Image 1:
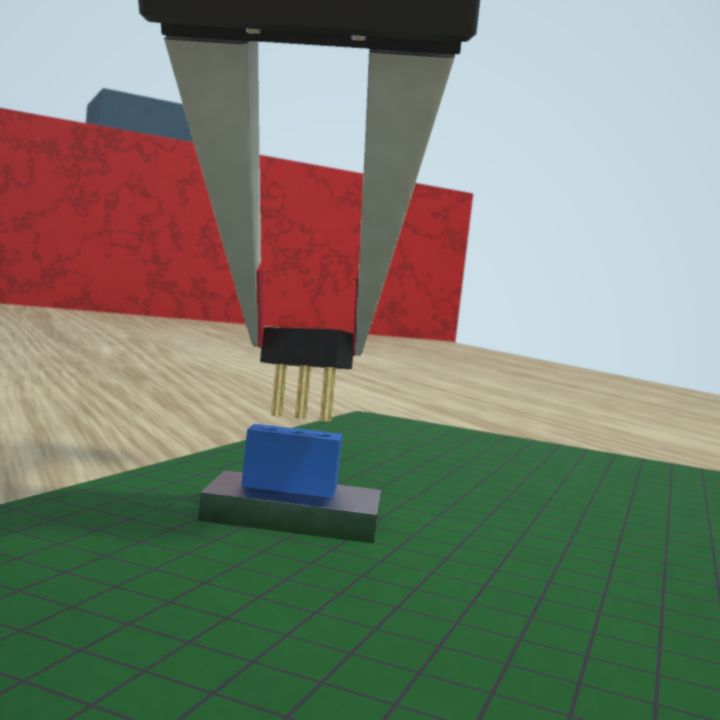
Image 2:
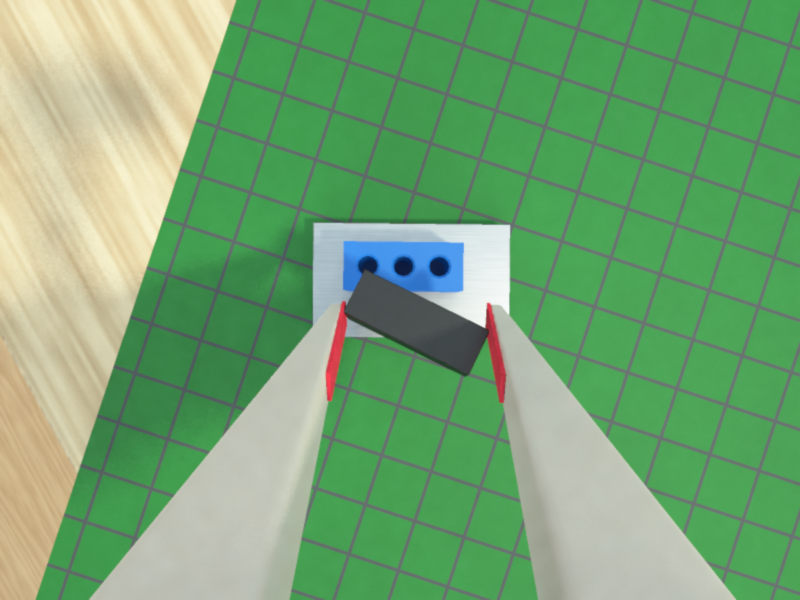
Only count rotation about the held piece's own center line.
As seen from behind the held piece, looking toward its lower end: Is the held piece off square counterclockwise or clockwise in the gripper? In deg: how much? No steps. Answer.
clockwise, 26 degrees
